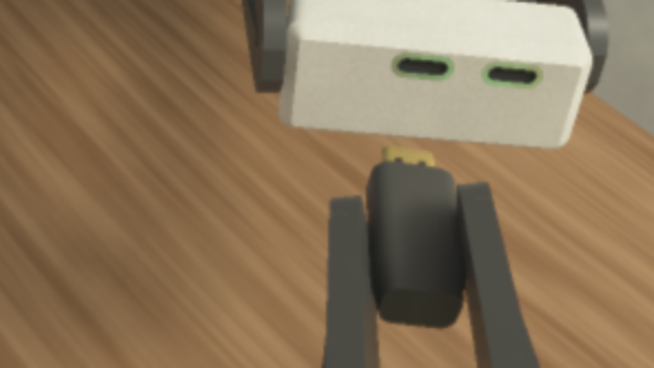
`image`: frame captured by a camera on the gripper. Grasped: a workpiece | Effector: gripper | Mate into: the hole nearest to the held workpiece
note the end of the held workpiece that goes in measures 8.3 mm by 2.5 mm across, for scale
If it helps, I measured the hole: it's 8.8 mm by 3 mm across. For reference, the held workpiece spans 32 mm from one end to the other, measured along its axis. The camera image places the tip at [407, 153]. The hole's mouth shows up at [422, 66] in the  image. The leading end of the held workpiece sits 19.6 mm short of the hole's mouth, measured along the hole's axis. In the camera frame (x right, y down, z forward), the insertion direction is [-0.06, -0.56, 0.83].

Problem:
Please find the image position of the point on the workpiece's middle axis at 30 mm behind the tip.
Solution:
[419, 298]
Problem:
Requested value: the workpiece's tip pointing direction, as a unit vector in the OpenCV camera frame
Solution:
[-0.06, -0.56, 0.83]
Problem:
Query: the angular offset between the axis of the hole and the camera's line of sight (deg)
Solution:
34.5°
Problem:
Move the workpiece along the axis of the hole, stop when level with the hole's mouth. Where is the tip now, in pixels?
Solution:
[400, 81]
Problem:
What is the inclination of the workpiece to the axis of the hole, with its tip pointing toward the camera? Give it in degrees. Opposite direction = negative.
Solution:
0.0
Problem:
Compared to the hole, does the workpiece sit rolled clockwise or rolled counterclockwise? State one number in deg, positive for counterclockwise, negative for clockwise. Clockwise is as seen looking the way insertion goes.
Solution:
-4.9
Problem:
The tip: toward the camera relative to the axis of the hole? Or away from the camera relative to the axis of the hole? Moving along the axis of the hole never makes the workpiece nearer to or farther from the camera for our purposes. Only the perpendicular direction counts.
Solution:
away
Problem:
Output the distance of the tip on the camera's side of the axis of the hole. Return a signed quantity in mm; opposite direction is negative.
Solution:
-3
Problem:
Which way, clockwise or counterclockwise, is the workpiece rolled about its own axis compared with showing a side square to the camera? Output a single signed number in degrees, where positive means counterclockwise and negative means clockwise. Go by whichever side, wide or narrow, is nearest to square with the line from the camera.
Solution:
-17.5
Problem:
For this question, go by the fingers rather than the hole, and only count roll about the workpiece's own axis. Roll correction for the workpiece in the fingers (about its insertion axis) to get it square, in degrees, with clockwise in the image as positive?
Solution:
-18.3°
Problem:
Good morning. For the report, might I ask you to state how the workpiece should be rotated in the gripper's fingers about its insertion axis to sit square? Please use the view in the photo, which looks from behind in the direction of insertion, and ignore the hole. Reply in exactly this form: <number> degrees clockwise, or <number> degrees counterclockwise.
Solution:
18.3 degrees counterclockwise
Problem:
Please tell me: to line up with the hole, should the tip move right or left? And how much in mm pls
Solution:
right, 4 mm
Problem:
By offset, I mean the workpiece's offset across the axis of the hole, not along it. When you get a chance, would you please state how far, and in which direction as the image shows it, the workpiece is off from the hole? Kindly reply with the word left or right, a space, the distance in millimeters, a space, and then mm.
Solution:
left 4 mm
